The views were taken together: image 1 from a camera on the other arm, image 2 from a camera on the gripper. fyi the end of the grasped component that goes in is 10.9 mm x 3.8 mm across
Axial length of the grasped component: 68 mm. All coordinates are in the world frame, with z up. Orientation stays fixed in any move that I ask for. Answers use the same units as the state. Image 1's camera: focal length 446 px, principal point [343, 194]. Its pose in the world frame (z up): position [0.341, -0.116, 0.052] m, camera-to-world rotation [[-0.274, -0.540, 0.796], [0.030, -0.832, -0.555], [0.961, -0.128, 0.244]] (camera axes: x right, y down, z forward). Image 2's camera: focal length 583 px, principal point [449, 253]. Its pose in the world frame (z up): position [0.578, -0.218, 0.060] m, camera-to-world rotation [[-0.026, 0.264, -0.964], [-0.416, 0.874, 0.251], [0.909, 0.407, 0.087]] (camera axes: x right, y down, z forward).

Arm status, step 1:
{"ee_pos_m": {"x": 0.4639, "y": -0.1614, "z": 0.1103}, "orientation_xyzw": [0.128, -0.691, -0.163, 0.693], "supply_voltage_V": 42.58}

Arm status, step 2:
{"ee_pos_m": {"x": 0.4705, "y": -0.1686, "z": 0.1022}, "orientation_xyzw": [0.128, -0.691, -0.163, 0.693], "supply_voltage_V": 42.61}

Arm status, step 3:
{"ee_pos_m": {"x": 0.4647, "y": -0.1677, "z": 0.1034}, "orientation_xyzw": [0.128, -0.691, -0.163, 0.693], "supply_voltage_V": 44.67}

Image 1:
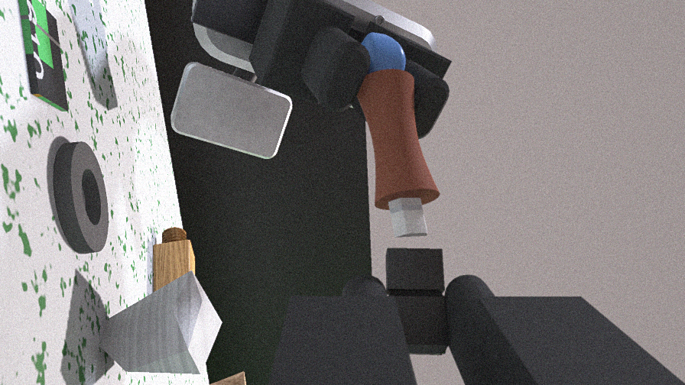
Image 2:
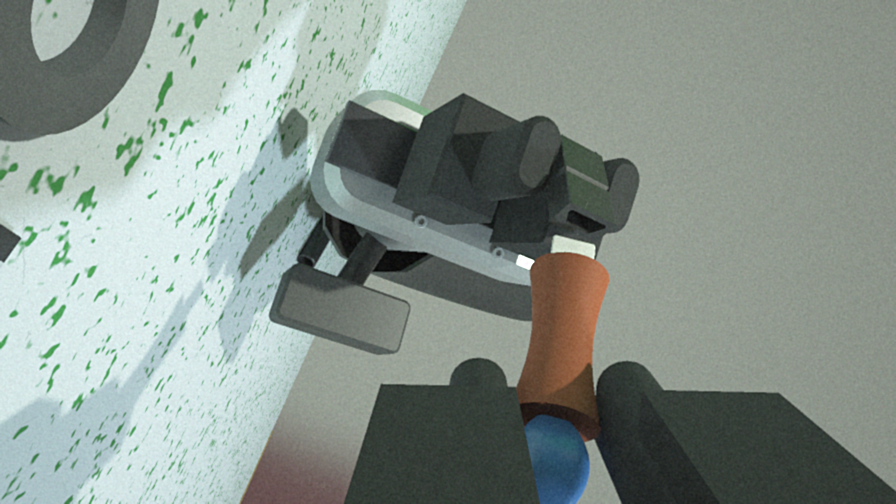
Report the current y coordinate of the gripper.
-0.1677 m
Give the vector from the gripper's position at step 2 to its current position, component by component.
{"x": -0.0058, "y": 0.0009, "z": 0.0012}
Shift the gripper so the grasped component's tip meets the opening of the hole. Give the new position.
{"x": 0.4639, "y": -0.1737, "z": 0.1035}
